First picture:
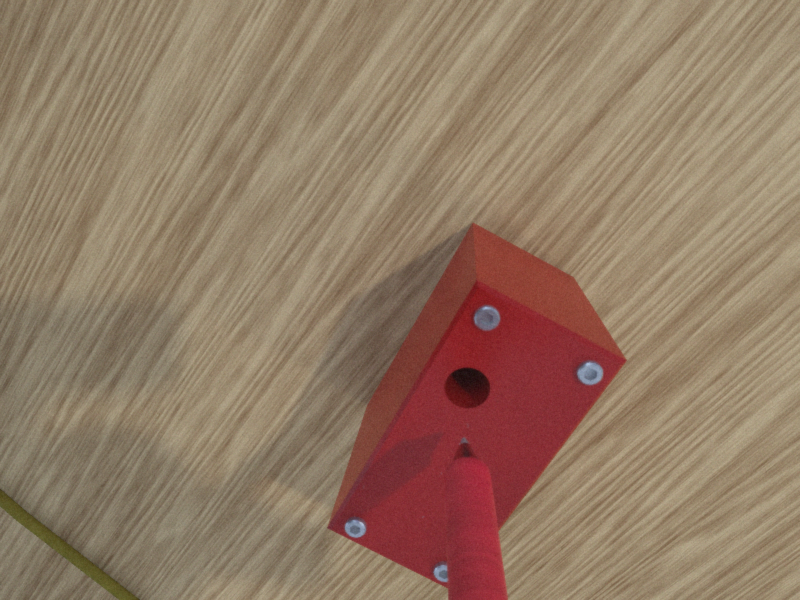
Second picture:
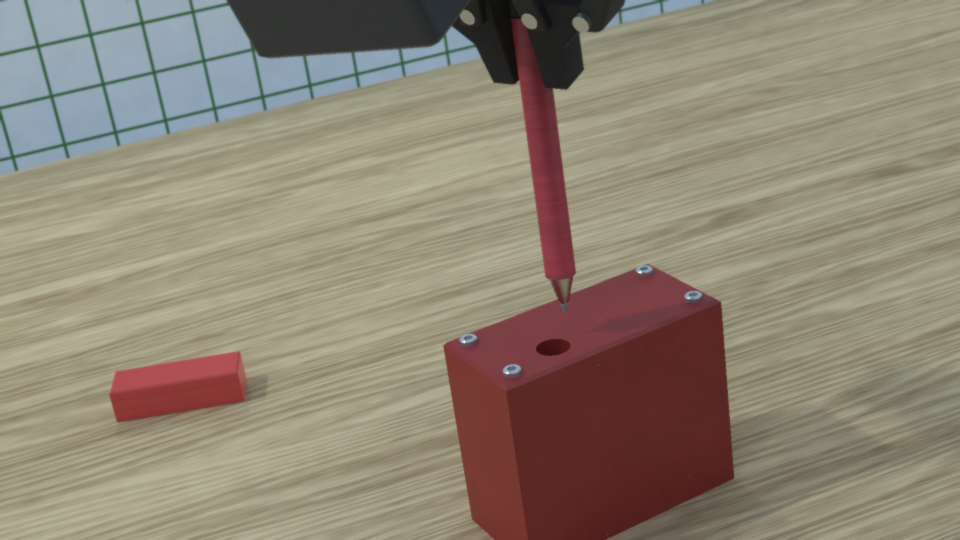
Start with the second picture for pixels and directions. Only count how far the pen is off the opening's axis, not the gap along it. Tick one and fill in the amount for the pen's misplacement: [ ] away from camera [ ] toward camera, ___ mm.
Away from camera, 6 mm
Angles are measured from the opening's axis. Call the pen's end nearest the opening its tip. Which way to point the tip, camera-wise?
Away from the camera.
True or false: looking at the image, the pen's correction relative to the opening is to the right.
False
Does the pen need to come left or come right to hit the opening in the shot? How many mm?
Left, 5 mm
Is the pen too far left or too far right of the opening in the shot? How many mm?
Right, 5 mm
